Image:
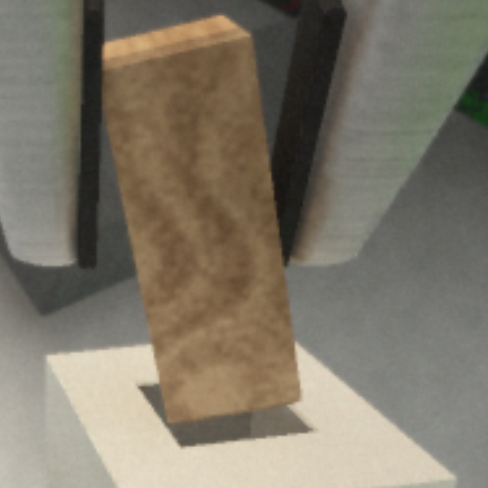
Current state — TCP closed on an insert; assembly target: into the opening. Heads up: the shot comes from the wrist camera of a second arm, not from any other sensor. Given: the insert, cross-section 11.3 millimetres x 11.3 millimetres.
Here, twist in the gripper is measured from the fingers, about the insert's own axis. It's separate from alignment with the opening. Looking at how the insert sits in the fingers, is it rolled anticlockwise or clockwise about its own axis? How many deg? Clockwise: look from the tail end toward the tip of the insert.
Clockwise, 2°

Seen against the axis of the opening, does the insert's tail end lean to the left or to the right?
Left

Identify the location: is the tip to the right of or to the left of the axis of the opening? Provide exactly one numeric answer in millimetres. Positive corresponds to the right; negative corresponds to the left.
+0.3

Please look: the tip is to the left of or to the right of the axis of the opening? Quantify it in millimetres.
Right, 0.3 mm

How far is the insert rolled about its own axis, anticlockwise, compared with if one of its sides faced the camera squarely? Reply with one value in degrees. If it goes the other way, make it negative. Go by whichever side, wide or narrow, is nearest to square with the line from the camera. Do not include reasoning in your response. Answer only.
+3

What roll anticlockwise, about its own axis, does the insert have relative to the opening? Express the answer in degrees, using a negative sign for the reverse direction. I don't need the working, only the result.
-16
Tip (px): [226, 387]
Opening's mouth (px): [221, 405]
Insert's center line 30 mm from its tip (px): [168, 50]
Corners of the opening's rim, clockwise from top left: [137, 383], [255, 370], [315, 429], [182, 446]
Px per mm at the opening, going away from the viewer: 5.1
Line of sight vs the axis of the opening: 63°
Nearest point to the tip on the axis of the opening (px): [223, 386]
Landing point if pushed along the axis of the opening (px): [225, 406]
